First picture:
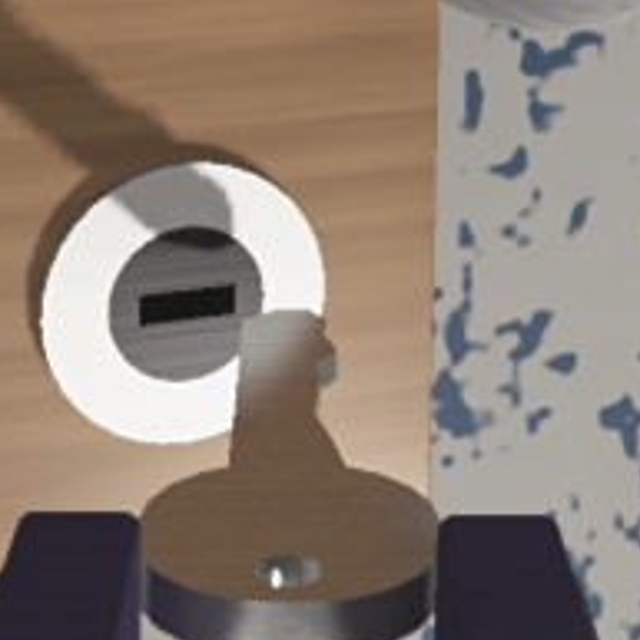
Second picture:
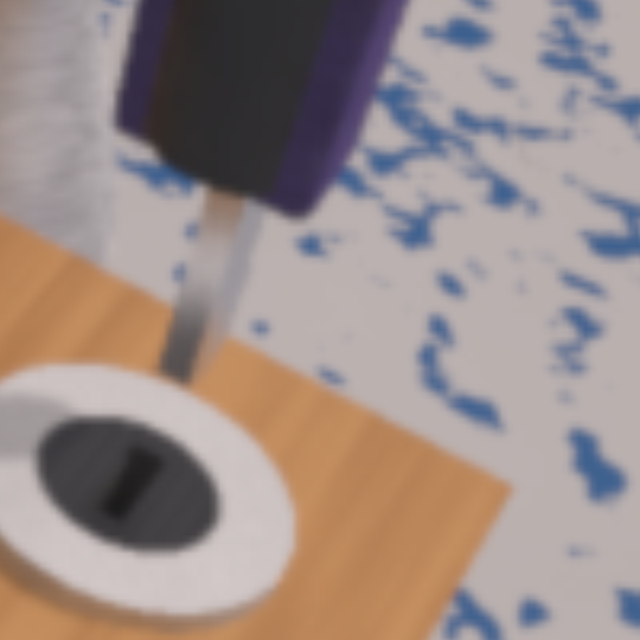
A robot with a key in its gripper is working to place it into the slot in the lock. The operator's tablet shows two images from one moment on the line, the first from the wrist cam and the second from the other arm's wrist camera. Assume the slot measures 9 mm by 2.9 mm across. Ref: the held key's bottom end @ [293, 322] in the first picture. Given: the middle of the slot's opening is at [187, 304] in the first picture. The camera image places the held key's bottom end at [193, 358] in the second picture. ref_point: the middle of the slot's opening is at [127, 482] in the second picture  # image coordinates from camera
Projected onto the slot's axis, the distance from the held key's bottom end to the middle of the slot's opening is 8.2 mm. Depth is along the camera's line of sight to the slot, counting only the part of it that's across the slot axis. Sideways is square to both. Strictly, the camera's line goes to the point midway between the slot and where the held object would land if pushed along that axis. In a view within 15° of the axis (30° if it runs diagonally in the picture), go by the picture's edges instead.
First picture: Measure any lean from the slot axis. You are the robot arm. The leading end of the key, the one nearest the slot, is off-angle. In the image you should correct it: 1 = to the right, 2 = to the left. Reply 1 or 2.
2
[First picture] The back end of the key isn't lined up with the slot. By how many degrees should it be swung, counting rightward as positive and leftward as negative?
+20°
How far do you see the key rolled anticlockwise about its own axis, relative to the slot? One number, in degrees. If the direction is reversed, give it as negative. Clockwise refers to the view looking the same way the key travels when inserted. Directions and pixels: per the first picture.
-1
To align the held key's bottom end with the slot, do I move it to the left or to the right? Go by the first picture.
Left
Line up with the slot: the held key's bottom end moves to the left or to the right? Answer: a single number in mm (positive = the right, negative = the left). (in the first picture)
-7.1
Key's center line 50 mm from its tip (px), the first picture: [288, 611]
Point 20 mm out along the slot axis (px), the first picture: [260, 387]
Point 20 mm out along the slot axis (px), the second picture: [211, 295]
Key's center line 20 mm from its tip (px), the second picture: [236, 218]
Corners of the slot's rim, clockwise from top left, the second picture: [133, 442], [167, 461], [121, 523], [86, 504]
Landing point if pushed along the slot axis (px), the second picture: [160, 432]
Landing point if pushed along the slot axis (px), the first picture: [262, 292]
